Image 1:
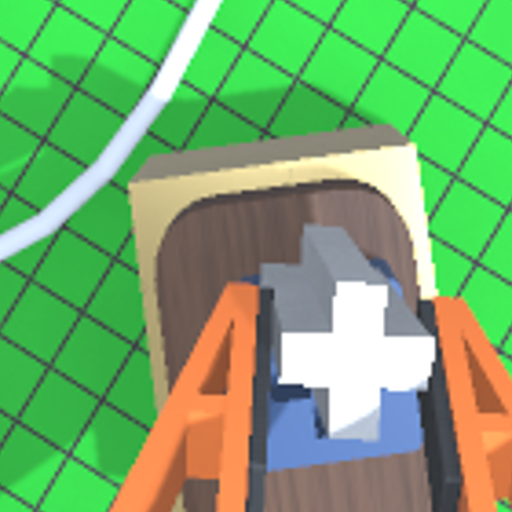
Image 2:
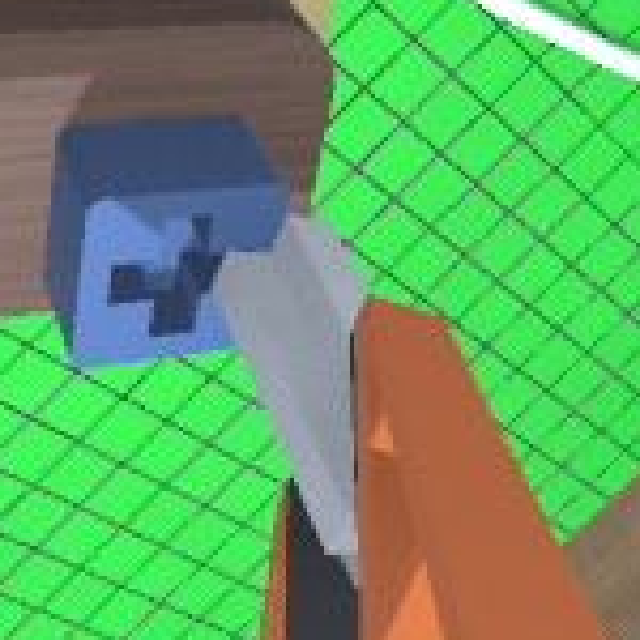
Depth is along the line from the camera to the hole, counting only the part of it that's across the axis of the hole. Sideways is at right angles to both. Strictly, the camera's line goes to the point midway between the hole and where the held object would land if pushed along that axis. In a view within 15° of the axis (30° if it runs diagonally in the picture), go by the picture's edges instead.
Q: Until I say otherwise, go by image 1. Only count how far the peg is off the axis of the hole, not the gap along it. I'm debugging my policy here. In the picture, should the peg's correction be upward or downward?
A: Downward

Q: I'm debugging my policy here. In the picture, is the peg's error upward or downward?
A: Upward

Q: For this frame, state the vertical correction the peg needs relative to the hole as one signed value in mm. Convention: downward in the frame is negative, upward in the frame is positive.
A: -15 mm

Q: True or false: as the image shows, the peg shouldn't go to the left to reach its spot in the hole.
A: True

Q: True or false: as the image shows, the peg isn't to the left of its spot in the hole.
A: False

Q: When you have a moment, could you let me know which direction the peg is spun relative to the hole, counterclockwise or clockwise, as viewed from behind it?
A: Clockwise

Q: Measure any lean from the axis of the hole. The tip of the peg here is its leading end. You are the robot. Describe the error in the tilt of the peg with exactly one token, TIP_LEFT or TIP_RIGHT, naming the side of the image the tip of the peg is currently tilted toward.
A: TIP_LEFT

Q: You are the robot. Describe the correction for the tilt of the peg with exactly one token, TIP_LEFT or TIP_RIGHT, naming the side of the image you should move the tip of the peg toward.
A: TIP_RIGHT

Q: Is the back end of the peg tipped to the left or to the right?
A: right
